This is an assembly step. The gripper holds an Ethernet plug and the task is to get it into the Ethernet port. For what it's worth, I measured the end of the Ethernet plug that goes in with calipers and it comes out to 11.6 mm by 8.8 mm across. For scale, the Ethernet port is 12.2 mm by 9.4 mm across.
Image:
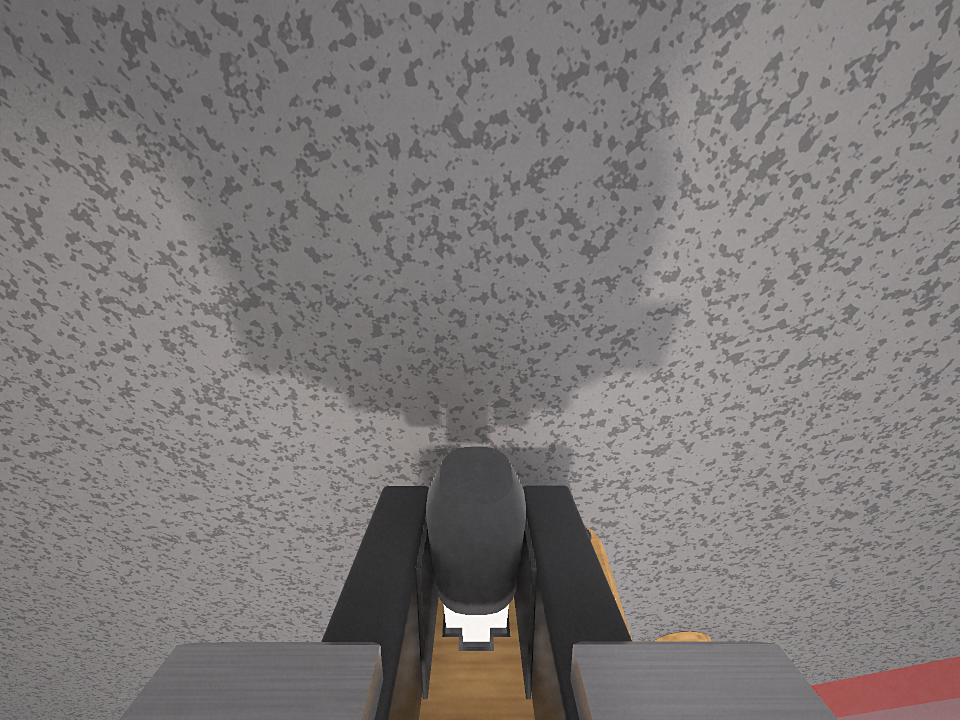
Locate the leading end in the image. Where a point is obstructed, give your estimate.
(476, 608)
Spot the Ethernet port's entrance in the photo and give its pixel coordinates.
(476, 612)
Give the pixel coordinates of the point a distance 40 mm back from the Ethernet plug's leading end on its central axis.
(475, 483)
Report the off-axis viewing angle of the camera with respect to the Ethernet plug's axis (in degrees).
21 degrees
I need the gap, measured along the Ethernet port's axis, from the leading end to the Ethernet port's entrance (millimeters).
2 mm
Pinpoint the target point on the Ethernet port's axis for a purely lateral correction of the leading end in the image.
(476, 607)
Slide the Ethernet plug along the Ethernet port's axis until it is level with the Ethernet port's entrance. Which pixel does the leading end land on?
(476, 613)
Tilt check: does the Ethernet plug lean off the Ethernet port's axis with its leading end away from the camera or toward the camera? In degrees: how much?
away, 1 degree
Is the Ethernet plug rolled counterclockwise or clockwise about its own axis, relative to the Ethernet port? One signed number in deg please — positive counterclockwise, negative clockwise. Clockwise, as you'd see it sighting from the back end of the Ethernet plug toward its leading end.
0
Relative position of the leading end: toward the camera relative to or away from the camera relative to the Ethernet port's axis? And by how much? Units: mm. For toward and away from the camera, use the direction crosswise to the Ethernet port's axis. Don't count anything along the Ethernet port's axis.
0 mm
